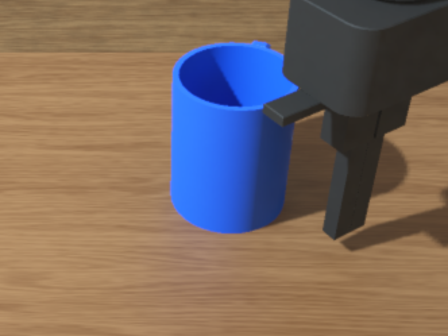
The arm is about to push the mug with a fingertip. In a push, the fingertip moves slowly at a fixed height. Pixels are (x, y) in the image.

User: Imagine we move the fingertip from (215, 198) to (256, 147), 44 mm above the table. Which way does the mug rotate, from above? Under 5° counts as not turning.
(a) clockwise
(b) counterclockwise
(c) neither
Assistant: b
